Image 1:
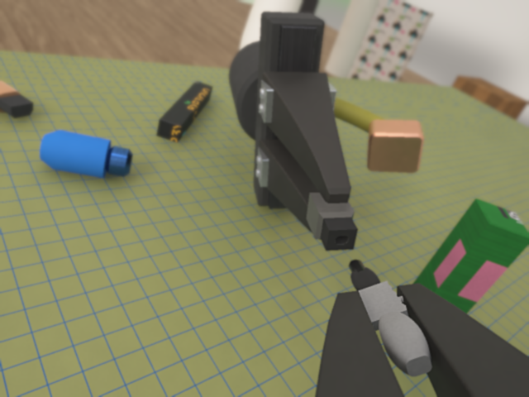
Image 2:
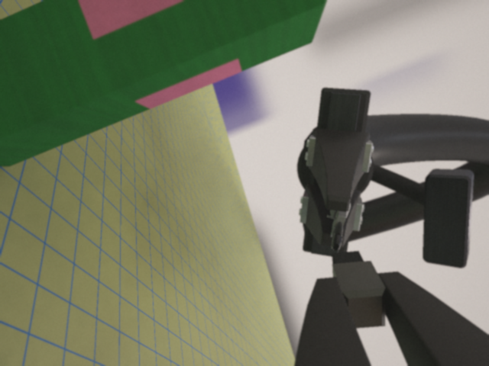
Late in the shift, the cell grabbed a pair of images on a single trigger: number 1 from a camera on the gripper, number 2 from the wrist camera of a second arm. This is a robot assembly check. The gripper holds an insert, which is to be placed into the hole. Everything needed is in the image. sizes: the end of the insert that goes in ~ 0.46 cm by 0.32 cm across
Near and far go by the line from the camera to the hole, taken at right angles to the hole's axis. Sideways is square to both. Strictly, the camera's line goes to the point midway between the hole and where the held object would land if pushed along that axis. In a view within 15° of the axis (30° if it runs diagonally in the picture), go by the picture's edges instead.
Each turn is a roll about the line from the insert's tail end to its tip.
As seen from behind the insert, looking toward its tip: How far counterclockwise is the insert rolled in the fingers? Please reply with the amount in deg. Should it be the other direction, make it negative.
11
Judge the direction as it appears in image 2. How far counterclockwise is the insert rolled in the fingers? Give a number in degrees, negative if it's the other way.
-11
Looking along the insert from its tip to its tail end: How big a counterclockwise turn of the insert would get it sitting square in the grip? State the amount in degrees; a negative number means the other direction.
11
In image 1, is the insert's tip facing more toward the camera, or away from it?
away
